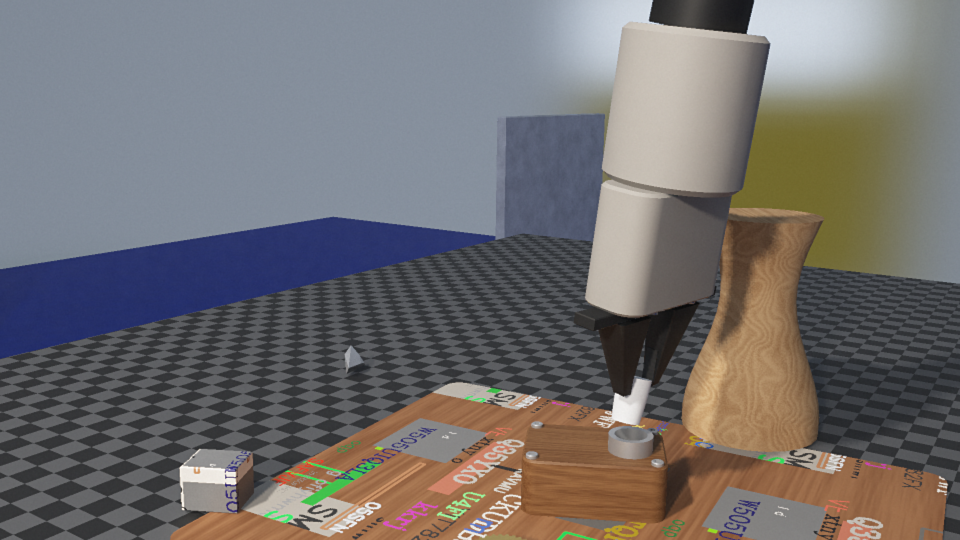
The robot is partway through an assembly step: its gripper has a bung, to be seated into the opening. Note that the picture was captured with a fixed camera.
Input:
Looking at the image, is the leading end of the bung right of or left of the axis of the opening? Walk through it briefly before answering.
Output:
Lower end at (625,421), opening at (630,434)
Gap along the axis ≈ 7.7 mm
Pushed straight in, it lands at (624,435)
Its miss has a component of 6.2 px left
Scale that way ≈ 1.91 px/mm
Offset = 6.2 / 1.91 = 3.2 mm
So: Left
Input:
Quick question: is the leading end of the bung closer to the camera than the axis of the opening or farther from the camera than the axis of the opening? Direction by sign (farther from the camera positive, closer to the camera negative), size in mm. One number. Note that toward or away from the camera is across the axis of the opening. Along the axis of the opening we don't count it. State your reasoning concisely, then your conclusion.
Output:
Lower end at (625,421), opening at (630,434)
Gap along the axis ≈ 7.7 mm
Pushed straight in, it lands at (624,435)
Its miss has a component of 1.3 px closer to the camera
Scale that way ≈ 0.71 px/mm
Offset = 1.3 / 0.71 = 1.8 mm
So: -1.8
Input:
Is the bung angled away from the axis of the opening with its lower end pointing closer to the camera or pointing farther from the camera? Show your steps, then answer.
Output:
Lower end at (625,421)
20 mm back along its center line: (633,384)
If it were straight, that would be at (626,385)
The difference has a component of 2.9 px farther from the camera
At about 0.61 px/mm, that's 2.9 / 0.61 = 4.8 mm
Its top leans asin(4.8 / 20) = 14° that way, so its lower end points closer to the camera
So: Closer
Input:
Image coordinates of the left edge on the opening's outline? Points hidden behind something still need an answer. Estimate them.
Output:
(614,433)
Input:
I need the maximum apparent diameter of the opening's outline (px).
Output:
33 px
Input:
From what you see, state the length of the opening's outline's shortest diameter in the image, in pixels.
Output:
12 px
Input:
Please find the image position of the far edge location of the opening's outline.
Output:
(631,428)
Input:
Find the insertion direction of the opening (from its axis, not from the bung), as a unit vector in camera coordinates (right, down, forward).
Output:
[-0.01, 0.98, 0.20]
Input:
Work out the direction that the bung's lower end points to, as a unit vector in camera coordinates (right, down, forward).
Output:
[-0.22, 0.97, -0.02]
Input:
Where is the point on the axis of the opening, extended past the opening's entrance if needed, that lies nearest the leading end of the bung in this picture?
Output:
(631,420)
